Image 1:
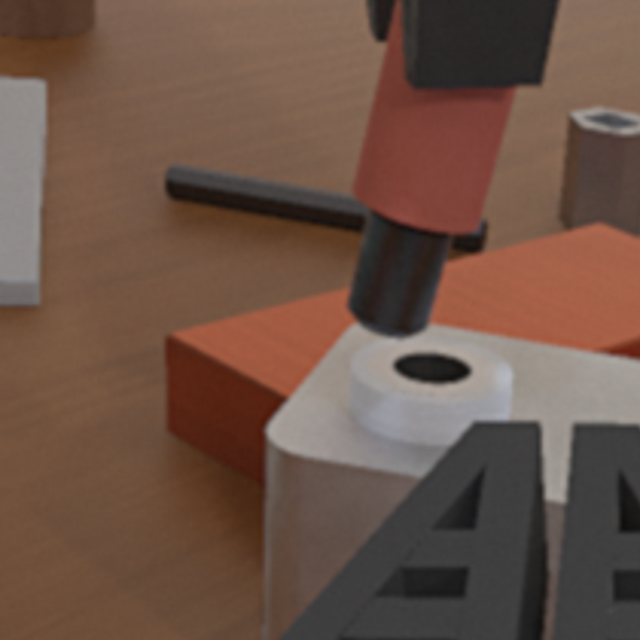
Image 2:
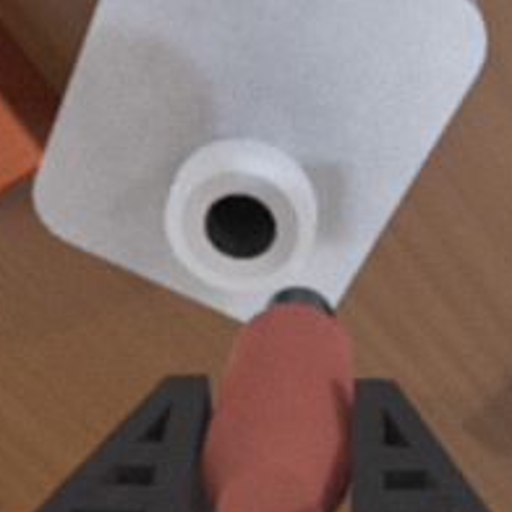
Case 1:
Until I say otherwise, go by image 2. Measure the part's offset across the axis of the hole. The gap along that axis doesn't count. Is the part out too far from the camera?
Yes
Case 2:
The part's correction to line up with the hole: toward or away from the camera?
Toward
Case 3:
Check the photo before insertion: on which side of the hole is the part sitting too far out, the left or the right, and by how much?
The right, 9.0 mm
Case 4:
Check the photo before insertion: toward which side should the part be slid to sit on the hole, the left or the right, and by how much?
The left, 9.0 mm
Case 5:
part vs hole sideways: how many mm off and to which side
9.0 mm, right
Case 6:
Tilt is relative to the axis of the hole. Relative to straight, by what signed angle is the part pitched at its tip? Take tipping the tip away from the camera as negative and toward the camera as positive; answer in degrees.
-11°
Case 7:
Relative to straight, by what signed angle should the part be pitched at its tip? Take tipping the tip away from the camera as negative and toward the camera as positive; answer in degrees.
+11°
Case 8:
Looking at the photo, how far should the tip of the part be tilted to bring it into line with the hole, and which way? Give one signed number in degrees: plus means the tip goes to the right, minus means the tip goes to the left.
-2°
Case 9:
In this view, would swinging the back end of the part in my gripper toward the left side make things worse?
Yes
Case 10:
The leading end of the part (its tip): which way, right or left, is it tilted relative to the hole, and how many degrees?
Right, 2°
